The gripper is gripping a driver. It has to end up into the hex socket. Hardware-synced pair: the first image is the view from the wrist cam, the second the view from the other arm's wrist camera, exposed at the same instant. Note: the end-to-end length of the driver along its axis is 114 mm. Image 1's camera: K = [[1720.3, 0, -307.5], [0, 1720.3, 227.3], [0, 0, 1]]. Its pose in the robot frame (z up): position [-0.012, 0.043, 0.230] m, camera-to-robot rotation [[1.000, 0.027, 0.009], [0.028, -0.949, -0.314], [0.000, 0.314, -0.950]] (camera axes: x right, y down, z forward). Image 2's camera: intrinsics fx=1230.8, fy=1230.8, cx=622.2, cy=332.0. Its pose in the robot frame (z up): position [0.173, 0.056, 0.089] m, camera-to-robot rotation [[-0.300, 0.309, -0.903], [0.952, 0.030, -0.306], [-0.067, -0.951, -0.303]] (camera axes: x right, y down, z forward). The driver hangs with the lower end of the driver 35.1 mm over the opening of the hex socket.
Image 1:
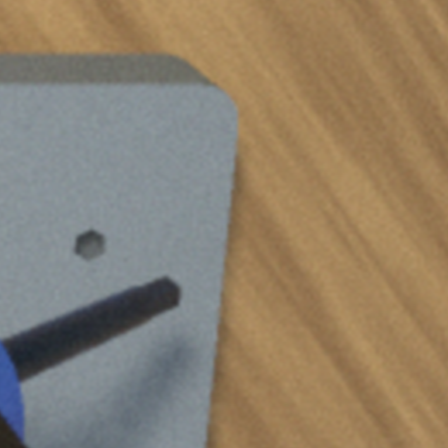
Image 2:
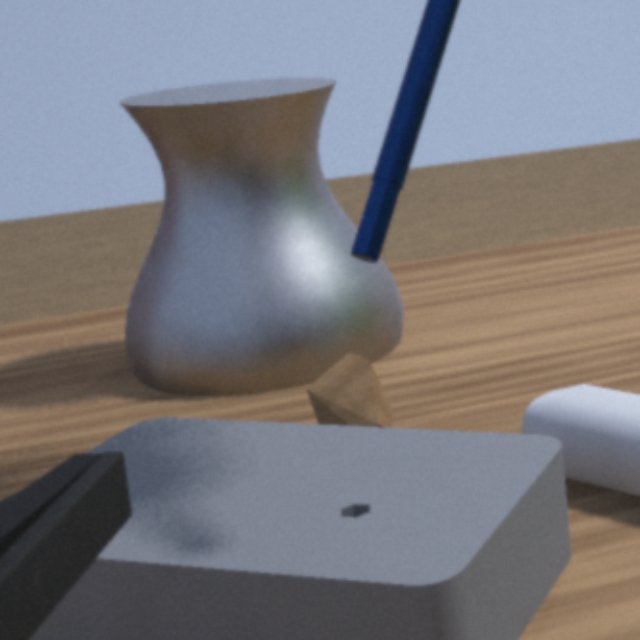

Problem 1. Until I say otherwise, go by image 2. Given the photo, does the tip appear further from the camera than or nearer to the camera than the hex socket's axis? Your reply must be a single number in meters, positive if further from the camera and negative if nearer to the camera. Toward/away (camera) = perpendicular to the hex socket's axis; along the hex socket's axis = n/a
-0.0032

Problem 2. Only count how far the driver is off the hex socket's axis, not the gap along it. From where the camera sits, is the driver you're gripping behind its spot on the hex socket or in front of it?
In front

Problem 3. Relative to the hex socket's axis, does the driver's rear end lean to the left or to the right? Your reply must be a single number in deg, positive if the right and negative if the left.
24.4

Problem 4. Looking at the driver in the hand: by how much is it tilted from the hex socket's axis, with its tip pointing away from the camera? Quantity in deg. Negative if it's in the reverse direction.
-23.7

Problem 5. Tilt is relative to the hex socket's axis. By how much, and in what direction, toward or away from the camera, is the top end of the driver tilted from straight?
23.7° away from the camera

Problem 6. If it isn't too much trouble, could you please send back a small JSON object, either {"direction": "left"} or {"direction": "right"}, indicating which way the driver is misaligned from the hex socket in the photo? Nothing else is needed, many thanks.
{"direction": "right"}

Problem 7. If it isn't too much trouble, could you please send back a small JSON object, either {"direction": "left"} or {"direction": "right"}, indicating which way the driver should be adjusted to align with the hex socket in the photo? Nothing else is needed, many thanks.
{"direction": "left"}
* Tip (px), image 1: (164, 293)
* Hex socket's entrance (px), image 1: (90, 245)
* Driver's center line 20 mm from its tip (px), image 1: (106, 319)
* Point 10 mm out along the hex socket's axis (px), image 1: (107, 271)
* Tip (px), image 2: (363, 258)
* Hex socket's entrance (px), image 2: (355, 510)
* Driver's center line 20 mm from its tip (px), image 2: (409, 111)
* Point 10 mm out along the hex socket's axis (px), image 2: (345, 442)
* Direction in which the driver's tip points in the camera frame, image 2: [-0.25, 0.95, -0.18]
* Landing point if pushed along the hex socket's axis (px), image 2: (398, 513)
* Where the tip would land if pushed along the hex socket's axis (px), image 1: (93, 198)
